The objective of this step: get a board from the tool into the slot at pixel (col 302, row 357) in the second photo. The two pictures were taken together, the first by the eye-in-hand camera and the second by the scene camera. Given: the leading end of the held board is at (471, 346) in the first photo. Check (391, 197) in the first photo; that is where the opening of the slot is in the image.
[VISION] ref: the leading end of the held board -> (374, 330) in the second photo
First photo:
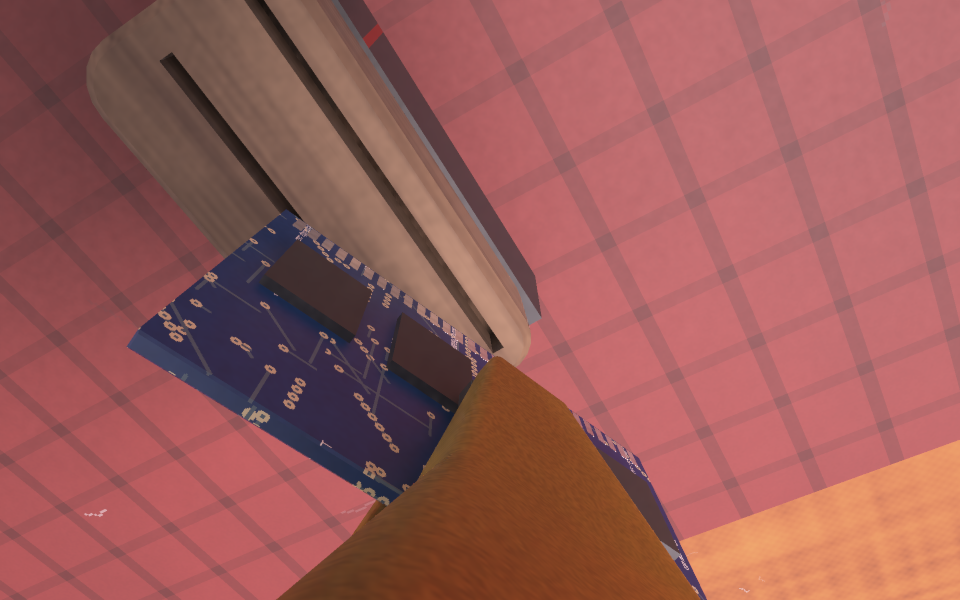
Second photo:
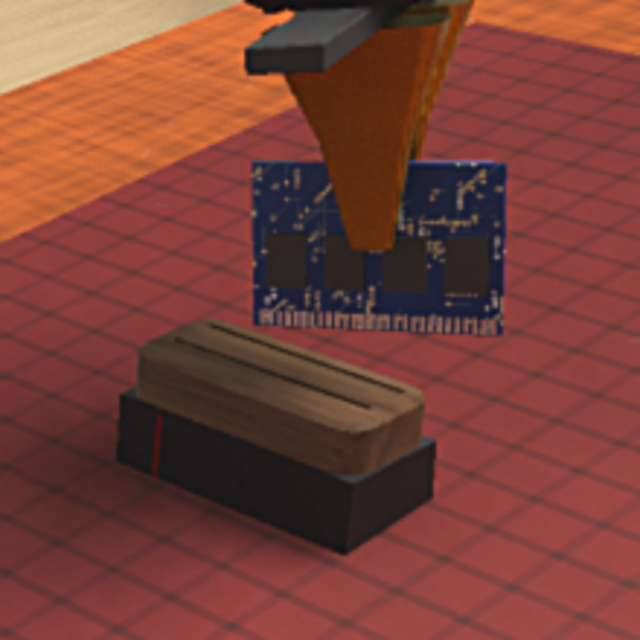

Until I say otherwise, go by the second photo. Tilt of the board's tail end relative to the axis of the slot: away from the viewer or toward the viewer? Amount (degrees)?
6° away

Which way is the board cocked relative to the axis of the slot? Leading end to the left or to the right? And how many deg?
5° right

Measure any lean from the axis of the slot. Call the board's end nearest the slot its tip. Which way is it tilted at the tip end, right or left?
right

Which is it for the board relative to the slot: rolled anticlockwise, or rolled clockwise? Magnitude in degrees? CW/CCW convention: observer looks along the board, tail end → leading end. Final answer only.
21° anticlockwise

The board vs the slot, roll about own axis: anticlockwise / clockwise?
Anticlockwise

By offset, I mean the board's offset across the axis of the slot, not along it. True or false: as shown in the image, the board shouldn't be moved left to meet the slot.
False

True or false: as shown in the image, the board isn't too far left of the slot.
True

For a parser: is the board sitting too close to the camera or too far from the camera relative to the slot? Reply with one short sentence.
It is too close to the camera.

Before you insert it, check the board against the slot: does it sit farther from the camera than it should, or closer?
Closer
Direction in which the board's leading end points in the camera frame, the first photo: [-0.04, -0.32, 0.95]
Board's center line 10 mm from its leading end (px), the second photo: (375, 289)
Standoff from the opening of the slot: 13.0 mm
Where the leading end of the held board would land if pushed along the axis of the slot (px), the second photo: (369, 379)
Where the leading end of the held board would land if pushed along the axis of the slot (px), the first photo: (466, 302)
